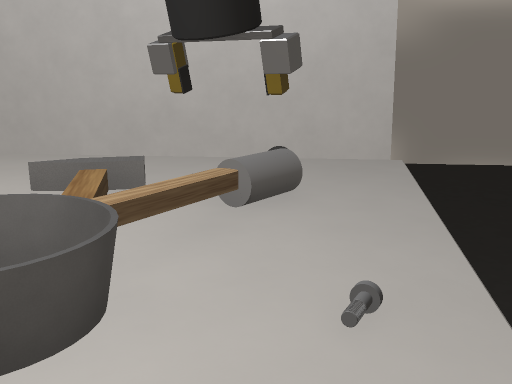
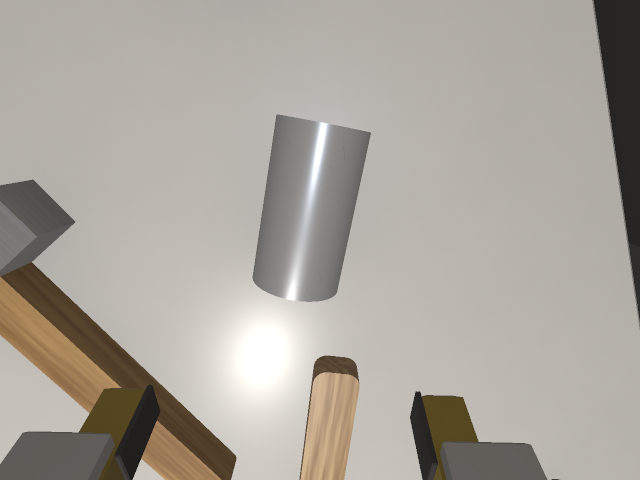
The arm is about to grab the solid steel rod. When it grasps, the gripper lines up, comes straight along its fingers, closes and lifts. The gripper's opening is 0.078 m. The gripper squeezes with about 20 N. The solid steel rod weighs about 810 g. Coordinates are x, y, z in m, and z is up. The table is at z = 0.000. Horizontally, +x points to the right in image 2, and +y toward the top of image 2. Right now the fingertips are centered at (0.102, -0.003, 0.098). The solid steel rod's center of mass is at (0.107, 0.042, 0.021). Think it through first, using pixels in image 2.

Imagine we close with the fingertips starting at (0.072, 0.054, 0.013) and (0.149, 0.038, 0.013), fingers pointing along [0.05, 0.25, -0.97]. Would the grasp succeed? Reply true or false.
Open fingertips: (236, 178) and (395, 212)
Their height above the table: 0.013 m
Way in: clear.
The fingers overlap it by 0.032 m from their tips.
Width at the pads: 0.041 m
Once gripped, the pads press on it head-on.
Weight: about 810 g
Center of mass: (308, 207)
The pads can hold that.
Answer: true
